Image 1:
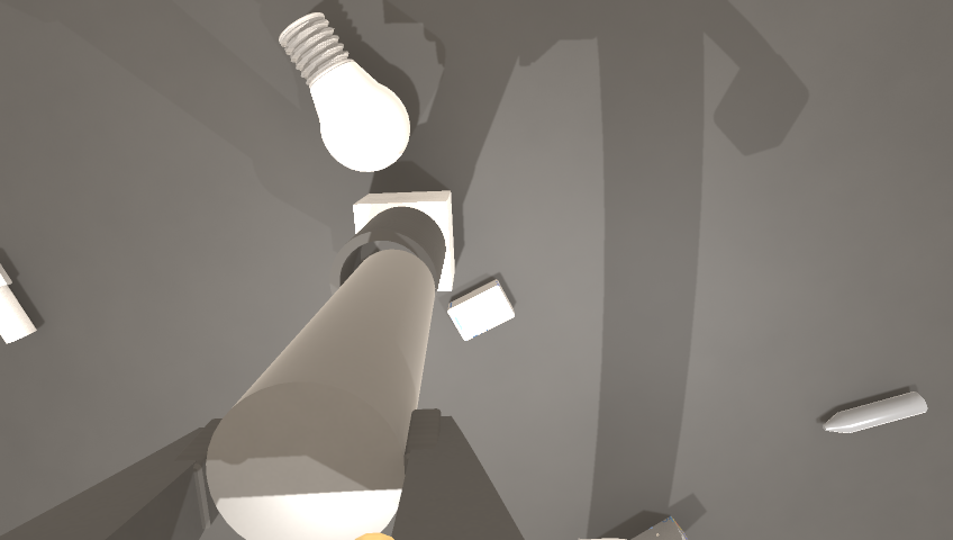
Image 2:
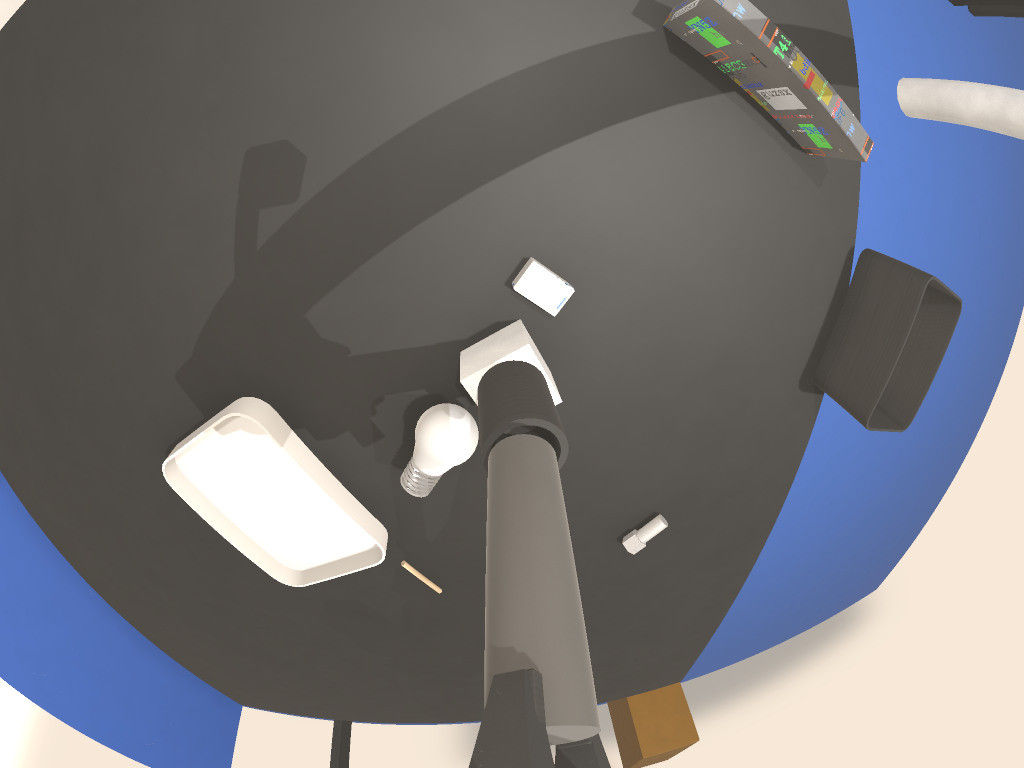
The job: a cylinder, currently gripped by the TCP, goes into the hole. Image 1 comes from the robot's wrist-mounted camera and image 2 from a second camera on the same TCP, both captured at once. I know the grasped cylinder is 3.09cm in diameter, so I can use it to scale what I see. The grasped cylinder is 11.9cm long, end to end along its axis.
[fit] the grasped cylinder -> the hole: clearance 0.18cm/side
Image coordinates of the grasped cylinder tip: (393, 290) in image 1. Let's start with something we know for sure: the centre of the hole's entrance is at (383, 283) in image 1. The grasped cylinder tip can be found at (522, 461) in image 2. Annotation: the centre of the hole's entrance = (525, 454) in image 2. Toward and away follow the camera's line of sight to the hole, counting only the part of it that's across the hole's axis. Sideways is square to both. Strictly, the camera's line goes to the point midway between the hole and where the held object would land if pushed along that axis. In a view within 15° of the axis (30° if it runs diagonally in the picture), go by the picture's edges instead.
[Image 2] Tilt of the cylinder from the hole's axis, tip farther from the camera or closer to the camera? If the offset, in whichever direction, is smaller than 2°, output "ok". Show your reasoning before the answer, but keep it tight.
If it were straight, the cylinder would be seen about 41° from end-on
It's seen about 41° from end-on
Its rear end leans 41 - 41 = 0°
Answer: ok
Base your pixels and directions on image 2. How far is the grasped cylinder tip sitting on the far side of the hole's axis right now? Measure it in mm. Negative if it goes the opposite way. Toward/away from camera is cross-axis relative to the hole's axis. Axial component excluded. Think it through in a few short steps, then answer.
Image 2: tip at (522, 461), hole at (525, 454)
Image 1: tip at (393, 290), hole at (383, 283)
Let g be the gap along the axis, d the offset away from image 2's camera, and s the offset to the right in image 2
s ≈ -2.1 mm
In image 2 it looks 2.8 mm out along the axis: 0.65 g + 0.76 d + 0.01 s = 2.8
In image 1 it looks 4.3 mm across the axis (right is positive): -0.97 d + 0.23 s = 4.3
Solving: g = 10.1 mm, d = -4.9 mm
Answer: -4.9
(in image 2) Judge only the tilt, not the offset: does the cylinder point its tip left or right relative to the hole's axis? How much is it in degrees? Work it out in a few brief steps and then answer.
Tip at (522, 461)
50 mm back along its center line: (529, 549)
If it were straight, that would be at (539, 548)
The difference has a component of 10.1 px left
At about 2.77 px/mm, that's 10.1 / 2.77 = 3.6 mm
Its rear end leans asin(3.6 / 50) = 4° that way, so its tip points right
Answer: Right, 4°
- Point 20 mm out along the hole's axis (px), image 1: (374, 300)
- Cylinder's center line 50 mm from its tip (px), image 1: (373, 333)
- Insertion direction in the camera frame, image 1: [0.00, -0.27, 0.96]
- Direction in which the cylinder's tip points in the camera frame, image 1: [-0.04, -0.21, 0.98]
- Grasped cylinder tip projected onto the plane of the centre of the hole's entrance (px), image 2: (519, 447)
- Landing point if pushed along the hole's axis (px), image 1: (397, 282)
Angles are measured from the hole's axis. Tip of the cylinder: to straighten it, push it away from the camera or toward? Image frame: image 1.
Toward
